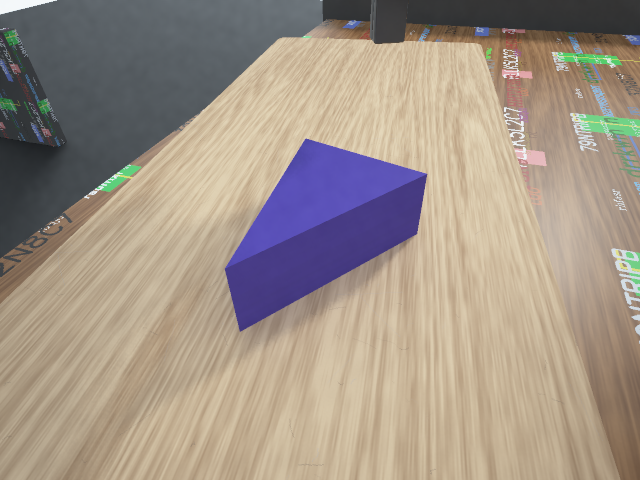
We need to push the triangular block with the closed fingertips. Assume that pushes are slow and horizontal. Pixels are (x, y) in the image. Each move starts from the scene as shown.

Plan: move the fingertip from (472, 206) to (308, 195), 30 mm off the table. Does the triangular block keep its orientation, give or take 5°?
No.

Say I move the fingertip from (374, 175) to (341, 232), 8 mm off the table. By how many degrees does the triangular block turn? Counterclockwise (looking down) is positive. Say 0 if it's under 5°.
-16

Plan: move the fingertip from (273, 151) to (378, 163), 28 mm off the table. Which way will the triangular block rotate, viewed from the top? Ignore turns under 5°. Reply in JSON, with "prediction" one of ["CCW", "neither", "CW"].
{"prediction": "CW"}

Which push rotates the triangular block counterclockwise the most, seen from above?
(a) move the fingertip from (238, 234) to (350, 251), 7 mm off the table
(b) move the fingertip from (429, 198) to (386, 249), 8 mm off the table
(a)
